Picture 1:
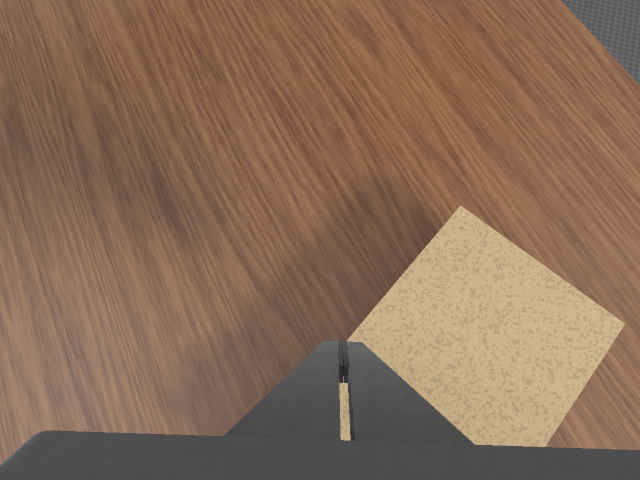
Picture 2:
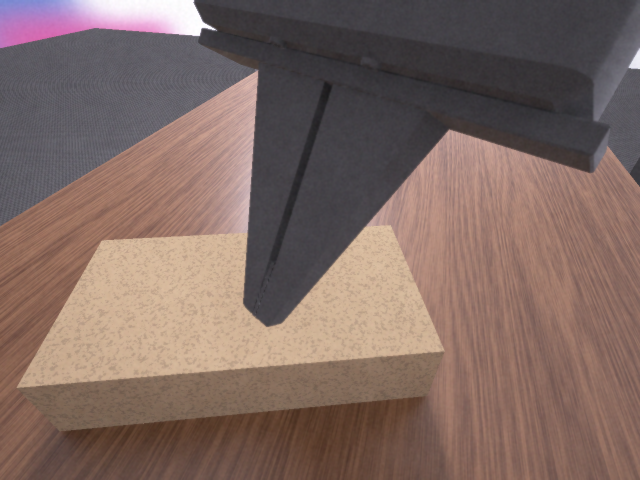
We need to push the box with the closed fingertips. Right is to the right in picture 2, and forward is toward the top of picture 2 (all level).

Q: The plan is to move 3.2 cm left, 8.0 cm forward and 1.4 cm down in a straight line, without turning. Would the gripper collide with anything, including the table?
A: No.
